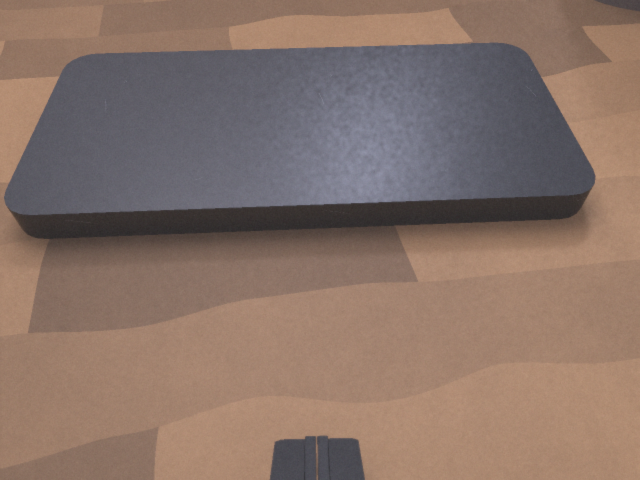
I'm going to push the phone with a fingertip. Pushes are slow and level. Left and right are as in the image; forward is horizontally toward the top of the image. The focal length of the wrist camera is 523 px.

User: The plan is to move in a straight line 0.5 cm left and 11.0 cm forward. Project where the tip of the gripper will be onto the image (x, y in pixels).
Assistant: (301, 90)

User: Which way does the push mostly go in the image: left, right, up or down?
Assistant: up

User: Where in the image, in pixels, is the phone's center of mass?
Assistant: (302, 127)

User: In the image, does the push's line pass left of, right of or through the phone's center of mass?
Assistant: Through it

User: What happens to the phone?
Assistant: It slides along with almost no turn.
